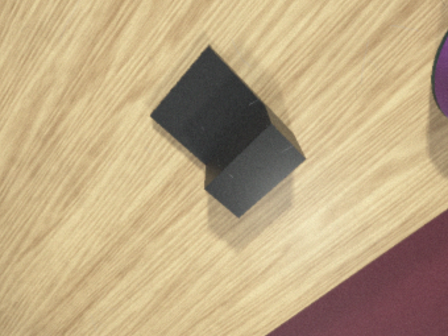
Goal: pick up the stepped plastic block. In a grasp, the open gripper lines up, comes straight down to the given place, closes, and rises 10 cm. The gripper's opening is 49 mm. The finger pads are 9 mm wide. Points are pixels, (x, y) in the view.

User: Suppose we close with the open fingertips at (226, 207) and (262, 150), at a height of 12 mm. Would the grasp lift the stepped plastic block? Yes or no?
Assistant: No
